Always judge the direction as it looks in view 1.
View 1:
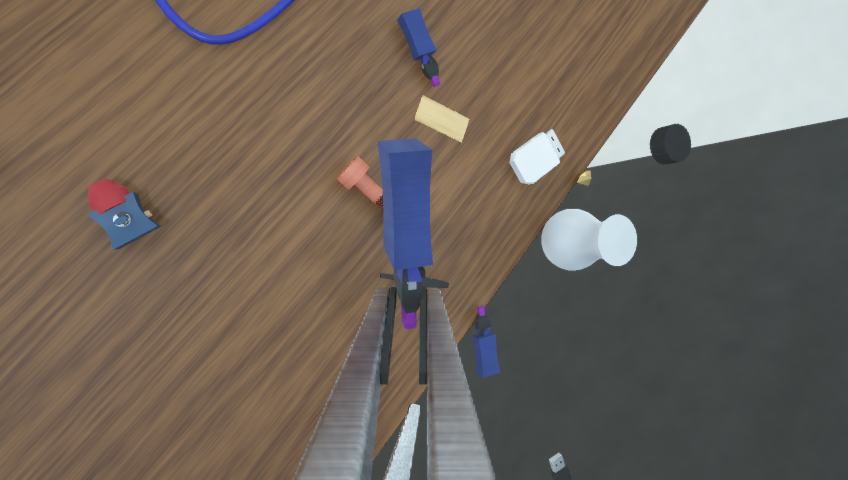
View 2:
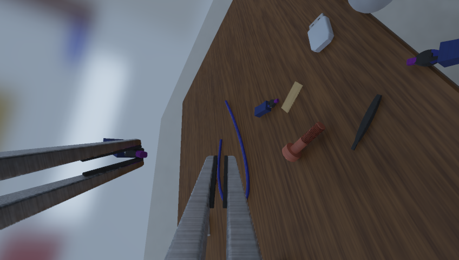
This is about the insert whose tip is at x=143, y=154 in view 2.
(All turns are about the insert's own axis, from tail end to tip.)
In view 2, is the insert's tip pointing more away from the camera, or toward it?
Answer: Toward

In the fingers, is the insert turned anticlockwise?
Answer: Yes
